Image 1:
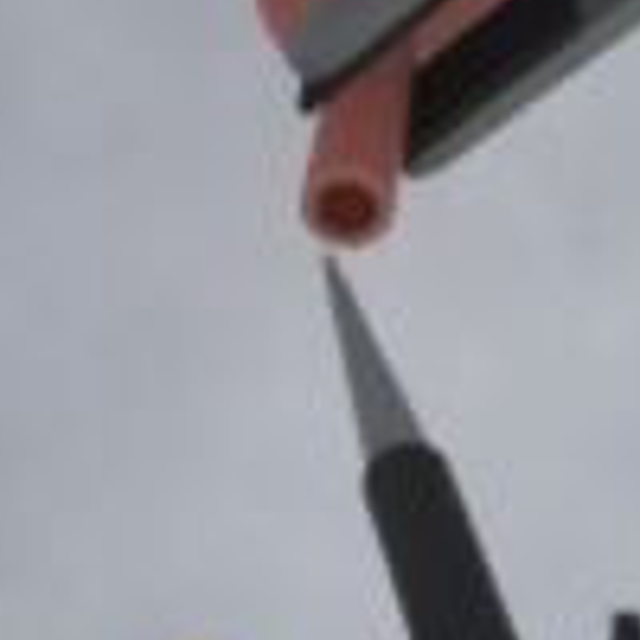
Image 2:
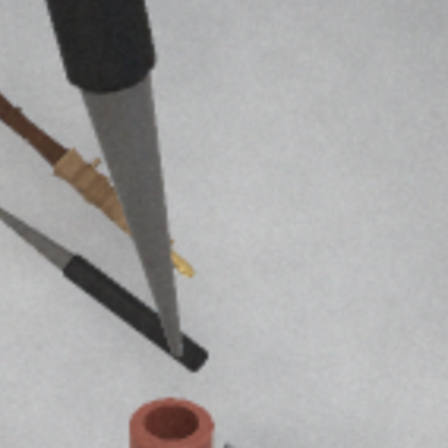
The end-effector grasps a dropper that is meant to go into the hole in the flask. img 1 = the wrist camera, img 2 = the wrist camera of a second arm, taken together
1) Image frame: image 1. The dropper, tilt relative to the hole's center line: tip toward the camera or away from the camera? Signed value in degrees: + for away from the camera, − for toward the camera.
4
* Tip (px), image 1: (327, 258)
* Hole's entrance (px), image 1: (346, 209)
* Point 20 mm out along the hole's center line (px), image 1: (330, 303)
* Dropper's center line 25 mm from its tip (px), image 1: (371, 382)
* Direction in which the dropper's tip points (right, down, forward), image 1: [-0.27, -0.63, 0.73]
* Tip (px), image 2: (177, 353)
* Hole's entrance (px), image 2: (171, 422)
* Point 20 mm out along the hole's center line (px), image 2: (173, 293)
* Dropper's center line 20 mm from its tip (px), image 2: (150, 232)
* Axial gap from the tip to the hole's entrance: 10.4 mm
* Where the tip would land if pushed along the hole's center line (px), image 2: (176, 416)
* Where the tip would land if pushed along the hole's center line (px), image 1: (336, 211)
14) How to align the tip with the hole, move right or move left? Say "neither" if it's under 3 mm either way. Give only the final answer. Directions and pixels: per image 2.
neither
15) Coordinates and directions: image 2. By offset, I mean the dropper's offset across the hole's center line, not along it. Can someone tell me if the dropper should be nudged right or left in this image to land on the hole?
It should be nudged left.
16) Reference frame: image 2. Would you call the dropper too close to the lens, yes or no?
No
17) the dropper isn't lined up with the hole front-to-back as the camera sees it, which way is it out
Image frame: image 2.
back, away from the camera
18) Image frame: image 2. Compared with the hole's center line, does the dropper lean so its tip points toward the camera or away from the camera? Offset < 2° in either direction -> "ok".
Away
